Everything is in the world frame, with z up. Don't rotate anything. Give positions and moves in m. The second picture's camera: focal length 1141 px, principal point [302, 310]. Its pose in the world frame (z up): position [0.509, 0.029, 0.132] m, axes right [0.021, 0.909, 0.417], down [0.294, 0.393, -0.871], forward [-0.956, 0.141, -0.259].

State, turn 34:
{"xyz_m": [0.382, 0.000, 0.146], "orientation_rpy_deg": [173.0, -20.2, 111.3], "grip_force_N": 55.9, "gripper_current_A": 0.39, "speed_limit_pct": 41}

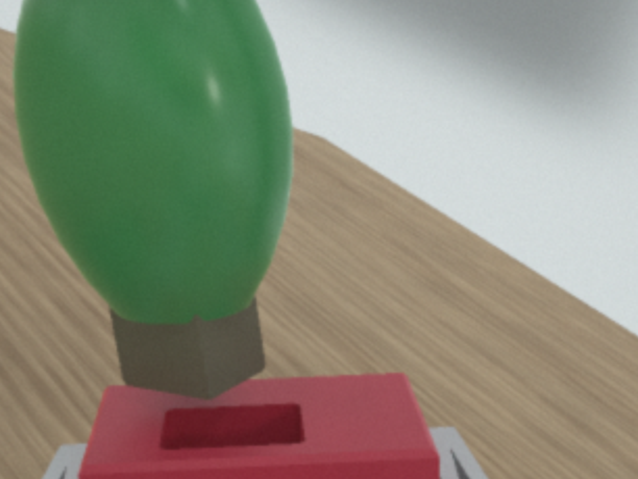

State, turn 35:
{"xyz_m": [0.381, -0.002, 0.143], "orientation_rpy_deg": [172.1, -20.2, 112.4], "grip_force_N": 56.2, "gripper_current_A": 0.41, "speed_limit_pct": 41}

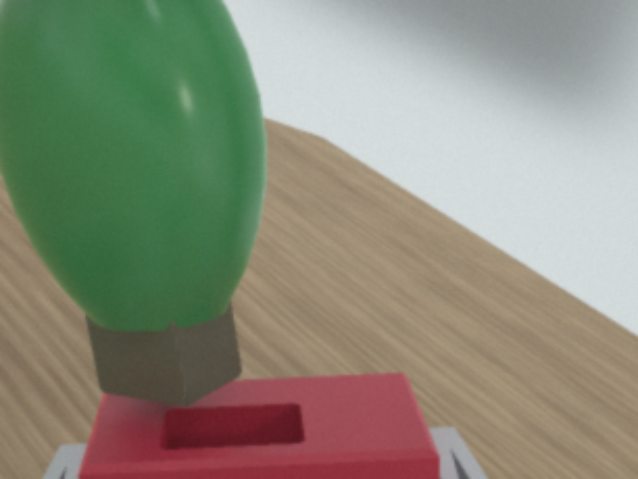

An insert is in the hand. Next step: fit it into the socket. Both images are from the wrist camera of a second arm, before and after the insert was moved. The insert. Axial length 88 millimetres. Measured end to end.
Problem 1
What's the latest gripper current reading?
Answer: 0.41 A
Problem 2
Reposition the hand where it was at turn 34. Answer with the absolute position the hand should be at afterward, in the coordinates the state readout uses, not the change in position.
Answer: [0.382, 0.000, 0.146]
